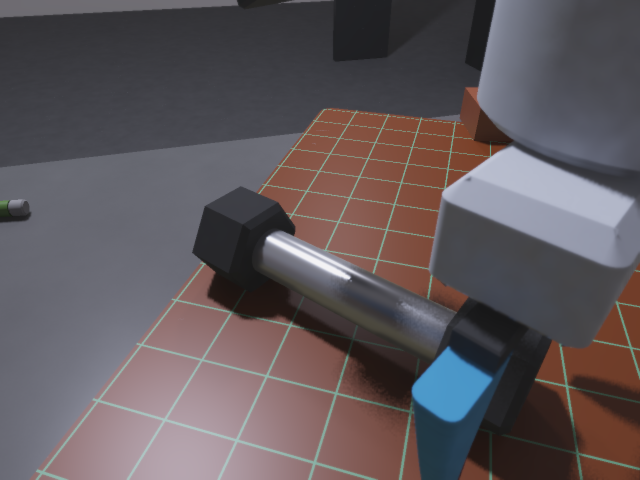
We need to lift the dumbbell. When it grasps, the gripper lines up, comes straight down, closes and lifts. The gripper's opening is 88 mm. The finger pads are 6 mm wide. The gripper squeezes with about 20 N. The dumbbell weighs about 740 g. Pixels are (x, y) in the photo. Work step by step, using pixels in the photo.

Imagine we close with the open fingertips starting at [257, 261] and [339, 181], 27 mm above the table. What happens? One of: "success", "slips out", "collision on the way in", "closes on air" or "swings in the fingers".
Way in: clear.
The fingers overlap it by 12 mm from their tips.
They meet a corner or a slope.
That's too steep for friction to hold.
Answer: slips out
